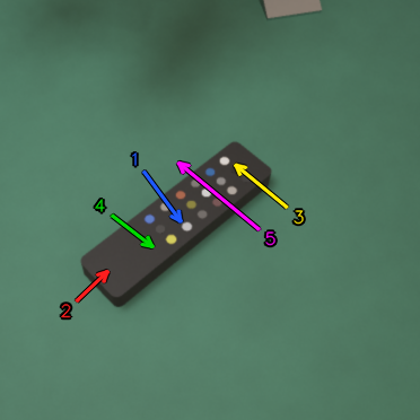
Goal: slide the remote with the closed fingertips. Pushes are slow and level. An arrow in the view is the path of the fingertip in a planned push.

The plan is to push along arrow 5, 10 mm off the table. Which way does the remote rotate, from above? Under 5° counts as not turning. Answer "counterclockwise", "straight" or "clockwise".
counterclockwise
